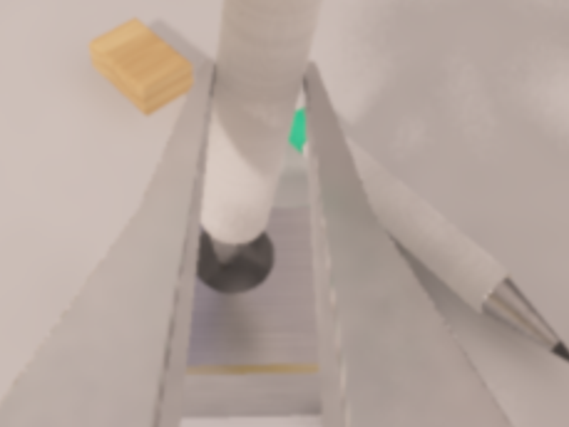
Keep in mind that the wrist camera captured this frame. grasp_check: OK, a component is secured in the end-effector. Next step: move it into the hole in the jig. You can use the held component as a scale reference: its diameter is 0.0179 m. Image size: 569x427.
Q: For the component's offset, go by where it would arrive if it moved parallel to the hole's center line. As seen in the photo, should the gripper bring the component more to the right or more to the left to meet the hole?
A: It should bring it more to the right.
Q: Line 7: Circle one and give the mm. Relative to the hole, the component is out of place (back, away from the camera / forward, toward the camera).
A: Forward, toward the camera, 5.2 mm
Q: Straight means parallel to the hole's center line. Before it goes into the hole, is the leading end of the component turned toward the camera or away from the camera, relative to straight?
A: away
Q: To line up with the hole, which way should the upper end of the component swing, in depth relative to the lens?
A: Away from the lens
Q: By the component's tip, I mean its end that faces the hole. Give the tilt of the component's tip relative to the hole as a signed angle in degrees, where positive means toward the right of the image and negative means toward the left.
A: -6°
